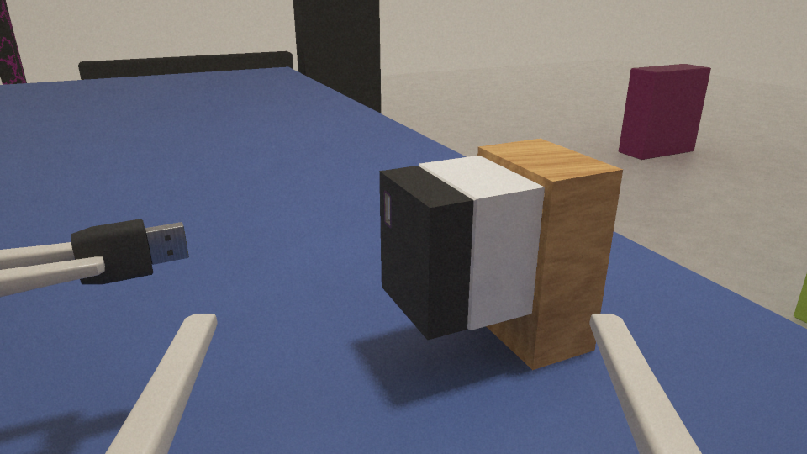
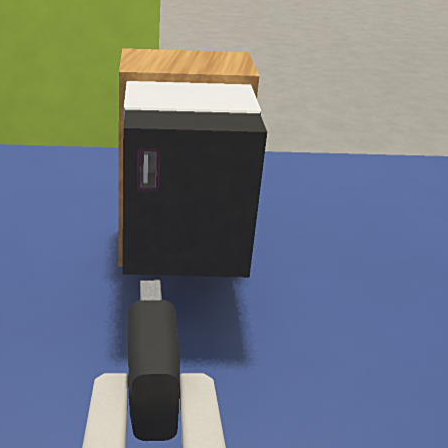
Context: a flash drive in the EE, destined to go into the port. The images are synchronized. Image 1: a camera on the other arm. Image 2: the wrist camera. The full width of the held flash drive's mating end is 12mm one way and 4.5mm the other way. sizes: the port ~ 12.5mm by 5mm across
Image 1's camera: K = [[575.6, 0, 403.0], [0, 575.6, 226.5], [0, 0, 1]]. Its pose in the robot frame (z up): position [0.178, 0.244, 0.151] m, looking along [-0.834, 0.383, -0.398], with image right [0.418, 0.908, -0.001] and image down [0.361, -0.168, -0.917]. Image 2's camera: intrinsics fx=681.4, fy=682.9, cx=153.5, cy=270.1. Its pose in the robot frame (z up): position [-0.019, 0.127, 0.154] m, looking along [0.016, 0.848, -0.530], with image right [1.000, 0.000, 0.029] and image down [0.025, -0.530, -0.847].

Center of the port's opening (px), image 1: [387, 209]
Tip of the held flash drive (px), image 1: [185, 239]
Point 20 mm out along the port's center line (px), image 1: [339, 217]
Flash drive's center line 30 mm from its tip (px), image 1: [88, 257]
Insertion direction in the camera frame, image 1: [0.91, -0.17, 0.38]
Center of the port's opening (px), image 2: [148, 170]
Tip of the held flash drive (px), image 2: [150, 302]
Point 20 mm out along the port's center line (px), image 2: [148, 197]
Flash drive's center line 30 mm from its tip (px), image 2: [154, 395]
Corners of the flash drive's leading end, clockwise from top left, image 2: [139, 280], [160, 279], [160, 324], [140, 324]
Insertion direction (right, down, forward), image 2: [0.00, -0.53, 0.85]
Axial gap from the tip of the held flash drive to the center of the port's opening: 76.2 mm
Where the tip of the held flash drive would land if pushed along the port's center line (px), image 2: [151, 164]
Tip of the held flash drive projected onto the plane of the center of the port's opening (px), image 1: [388, 205]

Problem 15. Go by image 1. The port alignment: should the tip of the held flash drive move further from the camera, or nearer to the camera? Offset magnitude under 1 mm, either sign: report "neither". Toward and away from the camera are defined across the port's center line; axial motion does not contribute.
Further

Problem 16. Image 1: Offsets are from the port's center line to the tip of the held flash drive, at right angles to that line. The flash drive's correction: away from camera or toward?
Away from the camera.

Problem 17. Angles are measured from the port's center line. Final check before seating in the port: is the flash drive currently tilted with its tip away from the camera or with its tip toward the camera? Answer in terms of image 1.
It is tilted with its tip 2° away from the camera.

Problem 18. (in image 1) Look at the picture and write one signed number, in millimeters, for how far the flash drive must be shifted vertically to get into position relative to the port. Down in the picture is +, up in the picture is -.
+1.3 mm

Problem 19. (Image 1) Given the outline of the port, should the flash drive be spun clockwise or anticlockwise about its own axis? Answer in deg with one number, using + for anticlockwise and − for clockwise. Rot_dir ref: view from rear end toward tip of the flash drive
-2

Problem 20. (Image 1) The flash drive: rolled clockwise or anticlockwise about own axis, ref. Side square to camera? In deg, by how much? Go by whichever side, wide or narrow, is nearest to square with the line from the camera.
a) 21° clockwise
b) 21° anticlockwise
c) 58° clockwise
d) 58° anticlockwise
a

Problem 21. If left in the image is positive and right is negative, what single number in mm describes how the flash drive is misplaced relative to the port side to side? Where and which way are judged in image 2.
-0.9 mm
